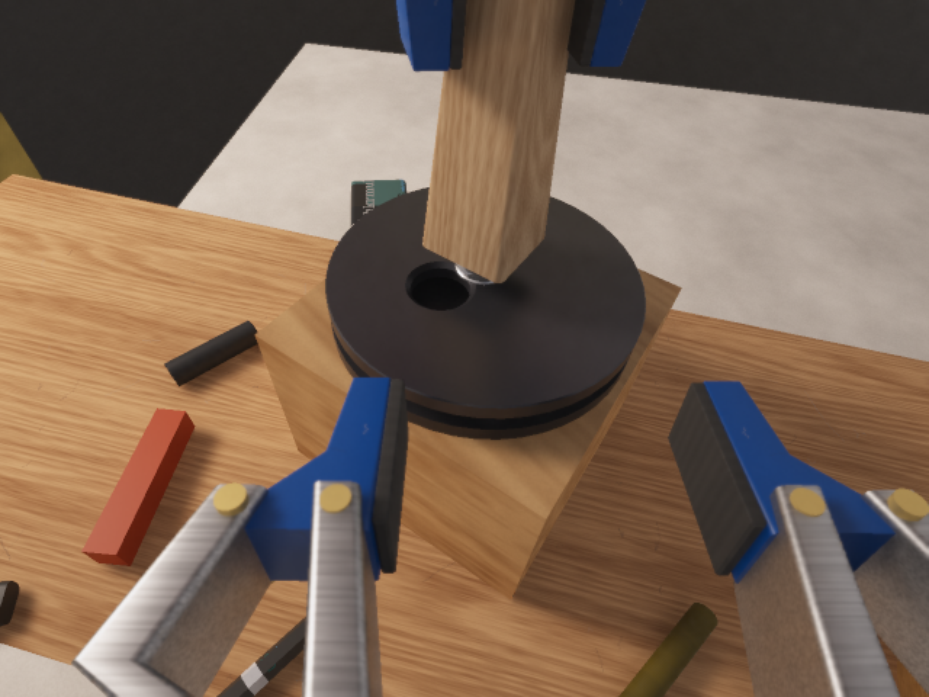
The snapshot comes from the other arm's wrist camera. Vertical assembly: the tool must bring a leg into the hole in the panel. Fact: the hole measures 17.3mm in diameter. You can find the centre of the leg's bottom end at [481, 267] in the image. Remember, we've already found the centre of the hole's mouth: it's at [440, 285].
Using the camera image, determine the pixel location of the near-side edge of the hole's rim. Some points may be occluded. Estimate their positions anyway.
[438, 307]
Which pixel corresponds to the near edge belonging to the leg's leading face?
[480, 284]
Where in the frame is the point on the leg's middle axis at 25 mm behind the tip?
[490, 195]
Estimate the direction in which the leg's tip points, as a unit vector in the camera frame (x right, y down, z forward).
[-0.07, 0.64, 0.77]
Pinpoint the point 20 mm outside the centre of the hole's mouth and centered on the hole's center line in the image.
[442, 228]
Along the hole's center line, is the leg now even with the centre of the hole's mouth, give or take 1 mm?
Yes
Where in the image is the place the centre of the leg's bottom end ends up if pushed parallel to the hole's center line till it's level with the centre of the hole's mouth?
[481, 268]
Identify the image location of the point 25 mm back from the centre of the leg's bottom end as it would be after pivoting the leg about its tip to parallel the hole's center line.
[488, 195]
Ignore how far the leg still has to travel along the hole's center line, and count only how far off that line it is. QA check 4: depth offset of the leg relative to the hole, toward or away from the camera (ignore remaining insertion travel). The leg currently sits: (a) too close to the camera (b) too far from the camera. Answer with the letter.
b
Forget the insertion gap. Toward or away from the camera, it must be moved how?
Toward the camera
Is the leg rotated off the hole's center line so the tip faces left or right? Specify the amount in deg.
1° left
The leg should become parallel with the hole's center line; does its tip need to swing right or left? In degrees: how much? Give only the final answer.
1° right
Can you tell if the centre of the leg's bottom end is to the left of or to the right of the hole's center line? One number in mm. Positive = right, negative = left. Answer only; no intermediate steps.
11.4
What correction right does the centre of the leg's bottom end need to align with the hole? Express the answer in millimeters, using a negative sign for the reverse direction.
-11.4
